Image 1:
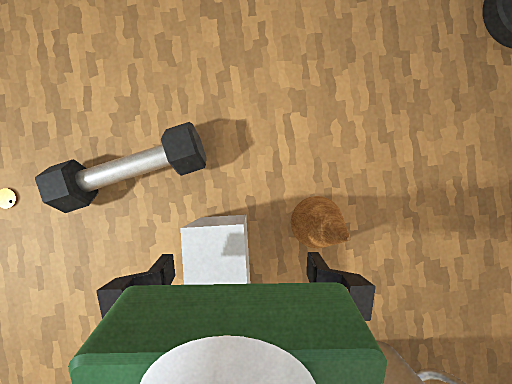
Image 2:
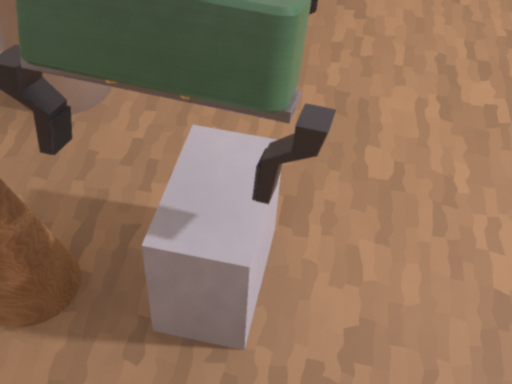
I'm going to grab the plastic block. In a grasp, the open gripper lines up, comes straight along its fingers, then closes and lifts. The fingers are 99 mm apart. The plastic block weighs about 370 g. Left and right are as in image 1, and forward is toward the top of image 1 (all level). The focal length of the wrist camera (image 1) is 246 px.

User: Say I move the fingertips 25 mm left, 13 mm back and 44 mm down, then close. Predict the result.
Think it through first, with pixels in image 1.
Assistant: Open fingertips: [162, 264] and [269, 262]
Their height above the table: 67 mm
Way in: clear.
The fingers overlap it by 17 mm from their tips.
Width at the pads: 55 mm
Once gripped, the pads press on it head-on.
Weight: about 370 g
Center of mass: [221, 265]
The pads can hold that.
Answer: It's held firmly, and lifts cleanly.

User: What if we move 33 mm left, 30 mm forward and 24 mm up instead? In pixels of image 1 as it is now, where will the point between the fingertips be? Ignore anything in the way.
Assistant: [187, 228]

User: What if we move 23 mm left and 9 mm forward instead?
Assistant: [210, 252]

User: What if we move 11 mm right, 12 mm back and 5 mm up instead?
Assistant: [255, 281]

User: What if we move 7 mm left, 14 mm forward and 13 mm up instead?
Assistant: [229, 249]

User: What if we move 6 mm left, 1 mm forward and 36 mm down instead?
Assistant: [235, 251]

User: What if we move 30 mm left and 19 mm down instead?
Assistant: [205, 257]

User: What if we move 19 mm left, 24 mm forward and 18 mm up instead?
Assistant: [210, 236]
